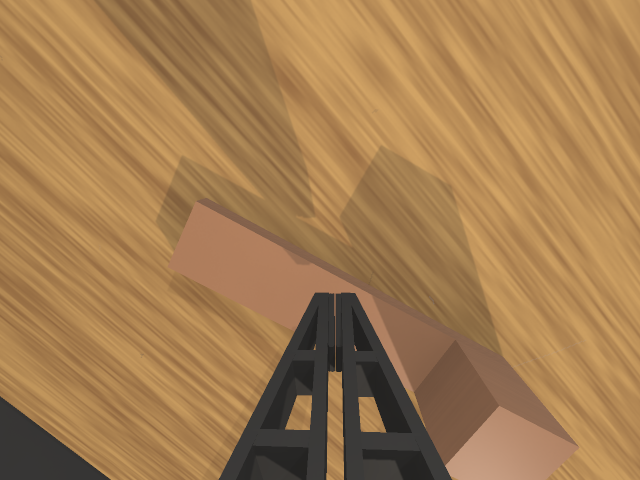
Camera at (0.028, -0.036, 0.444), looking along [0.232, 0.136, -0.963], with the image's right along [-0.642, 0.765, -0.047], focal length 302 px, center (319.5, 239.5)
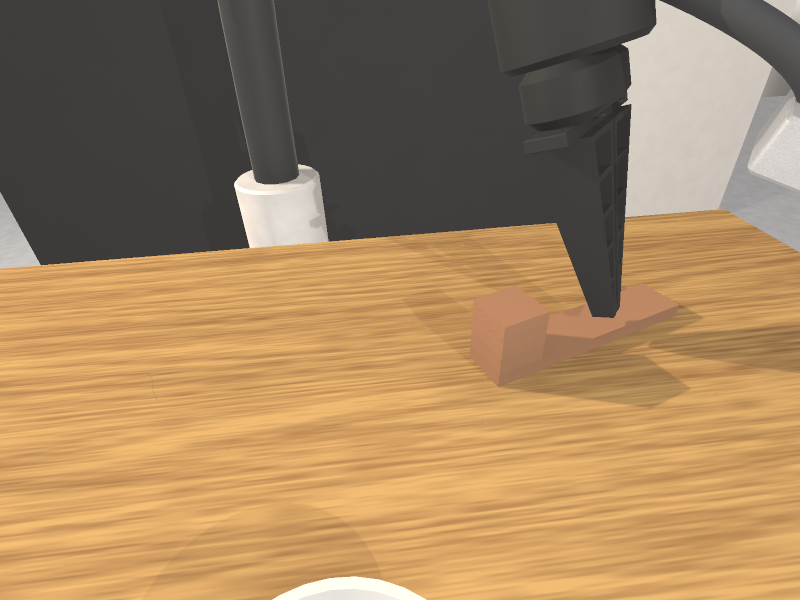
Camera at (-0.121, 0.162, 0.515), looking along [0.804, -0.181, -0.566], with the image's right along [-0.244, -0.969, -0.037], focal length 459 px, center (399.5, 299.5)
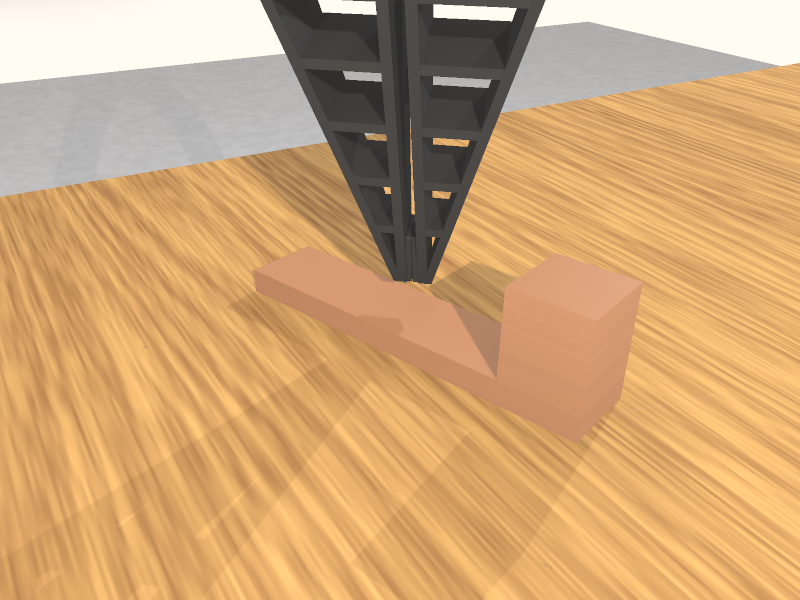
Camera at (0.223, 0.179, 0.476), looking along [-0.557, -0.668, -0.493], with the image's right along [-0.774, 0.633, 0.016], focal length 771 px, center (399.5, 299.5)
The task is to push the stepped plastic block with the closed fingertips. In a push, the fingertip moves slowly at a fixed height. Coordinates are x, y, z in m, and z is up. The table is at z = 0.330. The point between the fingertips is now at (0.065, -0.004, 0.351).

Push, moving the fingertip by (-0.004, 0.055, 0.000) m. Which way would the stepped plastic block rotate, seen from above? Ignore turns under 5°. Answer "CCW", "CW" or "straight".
straight
